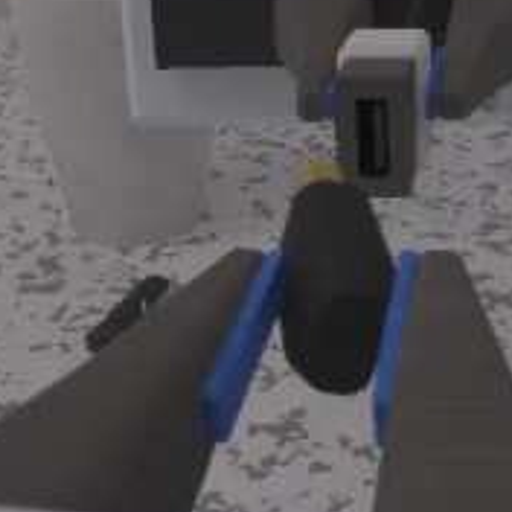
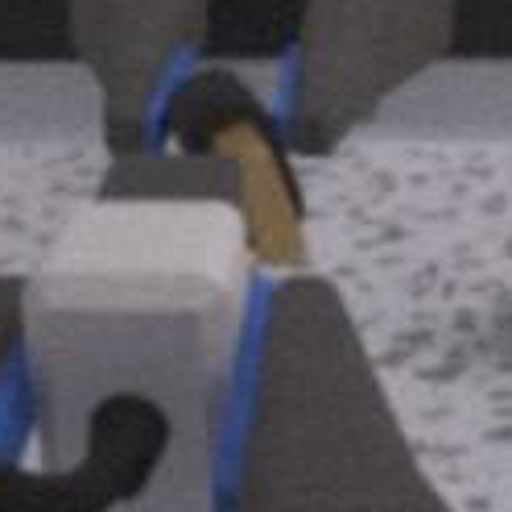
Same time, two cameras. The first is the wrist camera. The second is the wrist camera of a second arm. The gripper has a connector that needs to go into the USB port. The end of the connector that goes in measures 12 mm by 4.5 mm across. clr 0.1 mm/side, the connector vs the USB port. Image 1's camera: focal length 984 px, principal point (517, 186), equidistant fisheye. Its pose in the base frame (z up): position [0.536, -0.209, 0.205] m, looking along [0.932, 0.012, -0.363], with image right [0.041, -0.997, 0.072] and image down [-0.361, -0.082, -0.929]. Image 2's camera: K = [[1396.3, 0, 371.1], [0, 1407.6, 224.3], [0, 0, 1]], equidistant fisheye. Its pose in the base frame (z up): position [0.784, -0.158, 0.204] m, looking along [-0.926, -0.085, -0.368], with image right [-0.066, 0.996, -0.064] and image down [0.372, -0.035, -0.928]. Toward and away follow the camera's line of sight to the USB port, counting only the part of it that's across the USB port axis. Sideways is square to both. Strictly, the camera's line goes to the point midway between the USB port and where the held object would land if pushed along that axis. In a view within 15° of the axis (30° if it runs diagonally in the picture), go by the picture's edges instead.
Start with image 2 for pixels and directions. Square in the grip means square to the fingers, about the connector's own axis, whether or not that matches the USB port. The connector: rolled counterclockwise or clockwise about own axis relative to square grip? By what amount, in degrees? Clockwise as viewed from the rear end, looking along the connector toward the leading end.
20° clockwise
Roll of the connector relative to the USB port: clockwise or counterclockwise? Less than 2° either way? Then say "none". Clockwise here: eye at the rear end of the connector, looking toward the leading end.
Clockwise
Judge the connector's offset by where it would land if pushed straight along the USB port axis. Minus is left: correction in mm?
-7 mm
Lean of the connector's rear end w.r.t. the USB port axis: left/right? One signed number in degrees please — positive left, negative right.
14
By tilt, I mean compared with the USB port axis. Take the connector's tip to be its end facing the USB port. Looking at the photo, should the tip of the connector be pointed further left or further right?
It should be pointed further left.
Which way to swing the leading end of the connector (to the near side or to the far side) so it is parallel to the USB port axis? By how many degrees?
8° to the far side
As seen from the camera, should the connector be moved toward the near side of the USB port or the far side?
near
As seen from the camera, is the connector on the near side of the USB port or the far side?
far
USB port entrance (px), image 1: (372, 138)
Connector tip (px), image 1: (311, 201)
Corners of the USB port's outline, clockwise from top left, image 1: (355, 98), (387, 98), (389, 176), (358, 176)
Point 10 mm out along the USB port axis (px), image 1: (364, 160)
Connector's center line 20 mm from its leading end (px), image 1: (328, 272)
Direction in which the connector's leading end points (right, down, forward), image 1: [-0.29, -0.40, 0.87]
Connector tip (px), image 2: (269, 211)
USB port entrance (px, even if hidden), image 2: (181, 255)
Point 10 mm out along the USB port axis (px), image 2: (195, 212)
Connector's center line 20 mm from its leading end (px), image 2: (234, 158)
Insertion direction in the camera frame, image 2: [0.00, 0.38, -0.92]
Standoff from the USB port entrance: 18 mm
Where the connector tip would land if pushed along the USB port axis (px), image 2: (255, 287)
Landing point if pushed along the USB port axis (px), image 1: (331, 157)
